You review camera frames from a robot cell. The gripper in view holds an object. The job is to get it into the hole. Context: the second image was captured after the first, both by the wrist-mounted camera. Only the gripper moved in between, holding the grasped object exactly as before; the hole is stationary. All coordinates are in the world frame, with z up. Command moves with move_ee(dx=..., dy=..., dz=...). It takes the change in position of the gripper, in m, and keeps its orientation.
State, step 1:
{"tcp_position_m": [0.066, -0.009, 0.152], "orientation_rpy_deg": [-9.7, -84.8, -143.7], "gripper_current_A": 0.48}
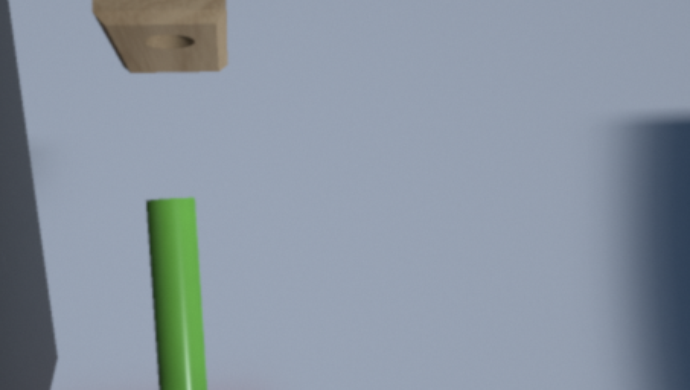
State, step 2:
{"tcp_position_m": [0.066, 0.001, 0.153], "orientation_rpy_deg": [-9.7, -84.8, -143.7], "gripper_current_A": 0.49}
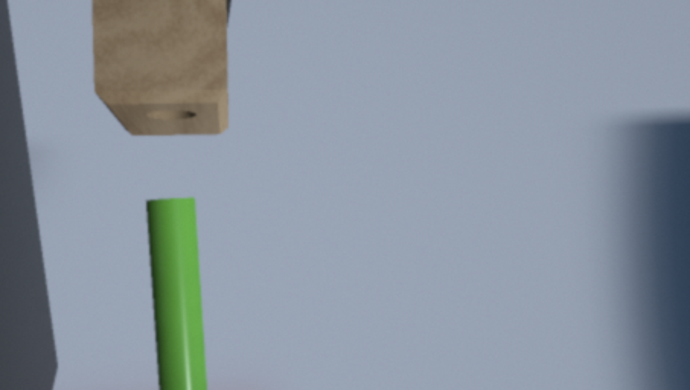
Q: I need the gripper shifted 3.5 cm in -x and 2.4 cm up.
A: move_ee(dx=-0.035, dy=0.000, dz=0.024)

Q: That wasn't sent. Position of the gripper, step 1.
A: [0.066, -0.009, 0.152]

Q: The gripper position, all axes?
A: [0.066, 0.001, 0.153]
